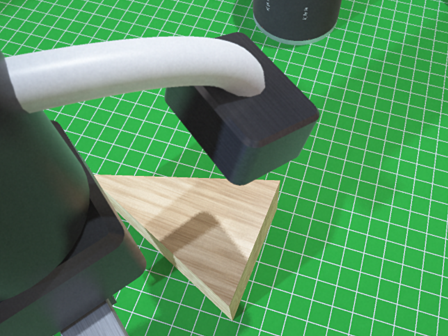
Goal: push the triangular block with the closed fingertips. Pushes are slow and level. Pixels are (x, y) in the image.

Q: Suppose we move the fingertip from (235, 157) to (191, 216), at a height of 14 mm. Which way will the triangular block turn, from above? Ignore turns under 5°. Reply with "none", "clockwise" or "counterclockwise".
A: counterclockwise
